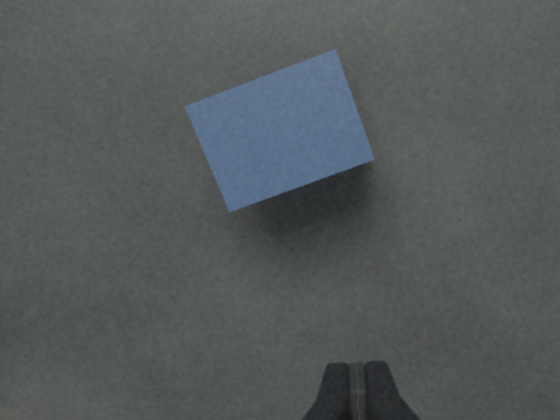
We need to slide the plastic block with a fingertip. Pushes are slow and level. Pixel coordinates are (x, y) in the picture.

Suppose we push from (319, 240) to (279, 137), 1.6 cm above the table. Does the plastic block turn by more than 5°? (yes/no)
yes
